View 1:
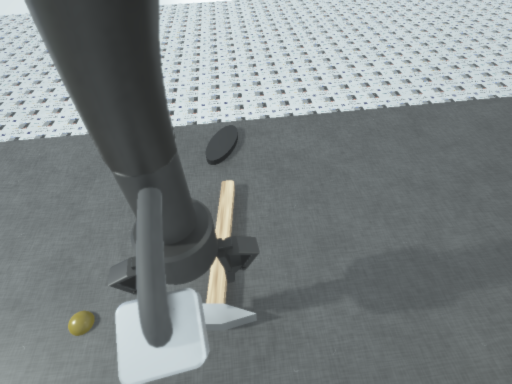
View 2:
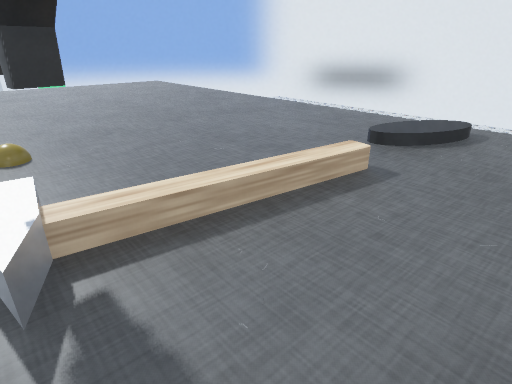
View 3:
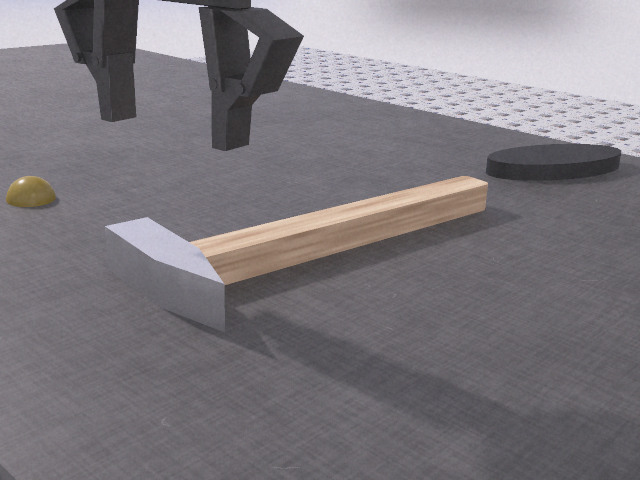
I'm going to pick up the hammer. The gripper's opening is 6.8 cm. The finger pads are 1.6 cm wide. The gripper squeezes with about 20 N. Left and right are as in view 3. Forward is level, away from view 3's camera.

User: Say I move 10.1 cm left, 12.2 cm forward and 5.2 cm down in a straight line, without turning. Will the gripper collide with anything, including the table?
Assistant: No.
